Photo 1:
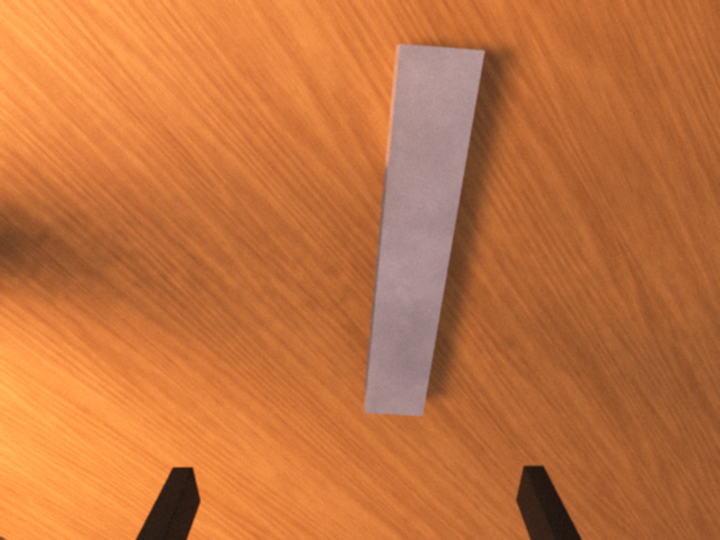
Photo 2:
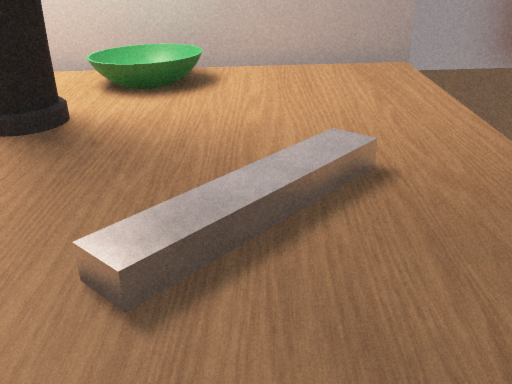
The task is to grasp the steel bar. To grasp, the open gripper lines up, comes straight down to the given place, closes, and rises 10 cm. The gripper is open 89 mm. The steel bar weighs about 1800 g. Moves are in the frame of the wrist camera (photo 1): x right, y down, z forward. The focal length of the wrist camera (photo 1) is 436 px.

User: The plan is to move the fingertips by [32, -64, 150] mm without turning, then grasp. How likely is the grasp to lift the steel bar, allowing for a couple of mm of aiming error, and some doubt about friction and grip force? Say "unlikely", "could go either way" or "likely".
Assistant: could go either way

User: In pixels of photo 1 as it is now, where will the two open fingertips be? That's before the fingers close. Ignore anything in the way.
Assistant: [338, 263] and [482, 262]
